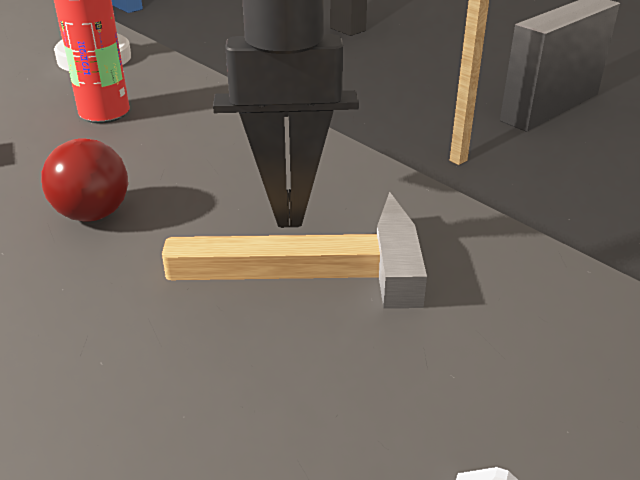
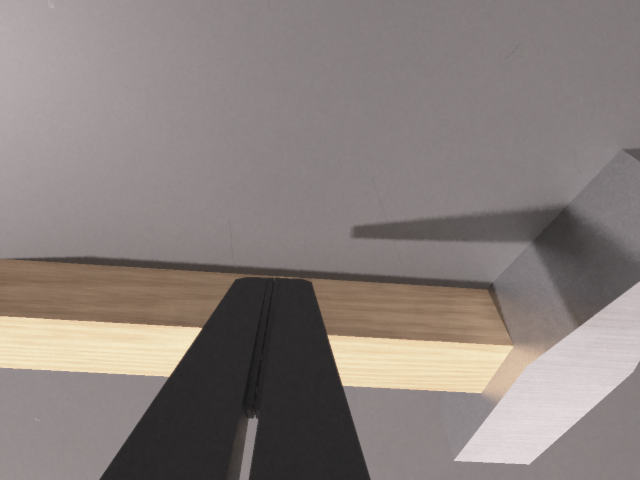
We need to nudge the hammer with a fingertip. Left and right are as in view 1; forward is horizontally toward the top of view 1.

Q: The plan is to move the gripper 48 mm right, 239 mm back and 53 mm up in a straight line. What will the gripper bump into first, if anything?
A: Nothing
